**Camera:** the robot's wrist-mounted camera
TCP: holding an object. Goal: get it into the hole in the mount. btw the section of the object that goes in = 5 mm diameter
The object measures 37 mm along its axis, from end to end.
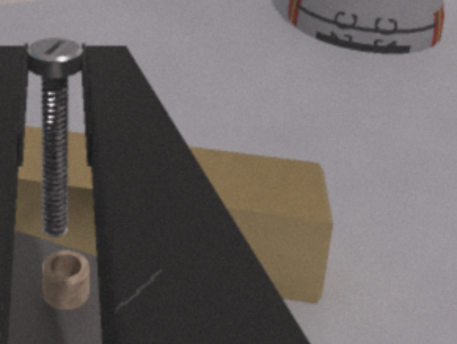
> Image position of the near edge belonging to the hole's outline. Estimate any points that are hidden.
[65, 277]
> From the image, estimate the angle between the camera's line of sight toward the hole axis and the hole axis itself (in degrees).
48°
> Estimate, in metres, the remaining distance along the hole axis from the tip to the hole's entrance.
0.007 m
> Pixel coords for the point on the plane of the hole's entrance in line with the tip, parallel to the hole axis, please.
[54, 257]
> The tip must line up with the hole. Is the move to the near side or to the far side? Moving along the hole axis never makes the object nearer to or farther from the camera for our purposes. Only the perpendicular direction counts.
Near side
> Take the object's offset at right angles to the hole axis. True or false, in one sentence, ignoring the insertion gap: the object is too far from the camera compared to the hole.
True, it is too far from the camera.
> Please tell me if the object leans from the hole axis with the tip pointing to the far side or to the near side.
Near side
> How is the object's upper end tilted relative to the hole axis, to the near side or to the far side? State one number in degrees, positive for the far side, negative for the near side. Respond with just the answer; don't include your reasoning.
3
